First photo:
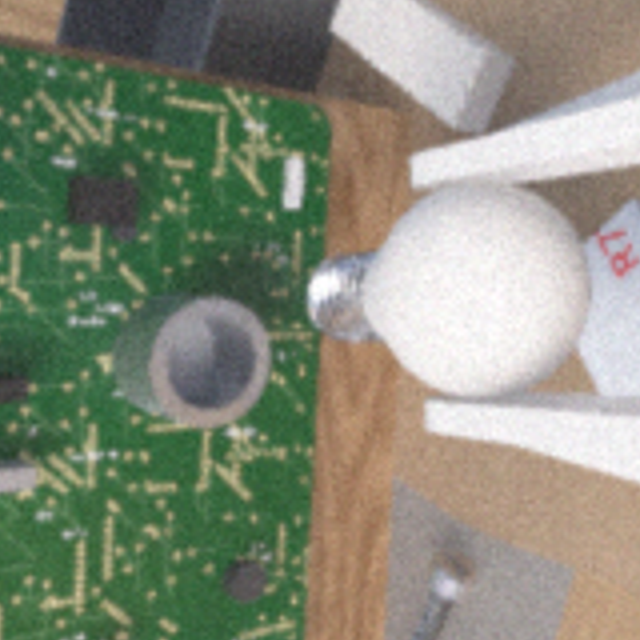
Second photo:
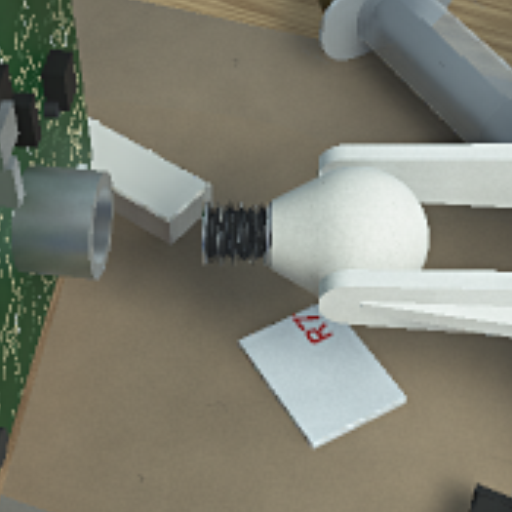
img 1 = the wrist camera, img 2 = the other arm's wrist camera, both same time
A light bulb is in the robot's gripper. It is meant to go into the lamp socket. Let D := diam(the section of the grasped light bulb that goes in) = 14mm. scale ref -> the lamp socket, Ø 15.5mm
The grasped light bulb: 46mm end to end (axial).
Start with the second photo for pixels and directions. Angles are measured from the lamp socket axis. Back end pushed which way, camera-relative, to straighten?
Toward the camera.
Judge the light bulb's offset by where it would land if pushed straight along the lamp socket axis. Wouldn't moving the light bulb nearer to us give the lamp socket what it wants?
Yes
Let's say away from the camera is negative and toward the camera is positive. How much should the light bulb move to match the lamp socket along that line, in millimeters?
+17 mm
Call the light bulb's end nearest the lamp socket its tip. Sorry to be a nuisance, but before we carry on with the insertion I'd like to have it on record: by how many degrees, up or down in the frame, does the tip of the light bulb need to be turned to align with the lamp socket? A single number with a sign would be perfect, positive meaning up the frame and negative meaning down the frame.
+3°
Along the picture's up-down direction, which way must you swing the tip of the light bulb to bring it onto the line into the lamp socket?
Upward
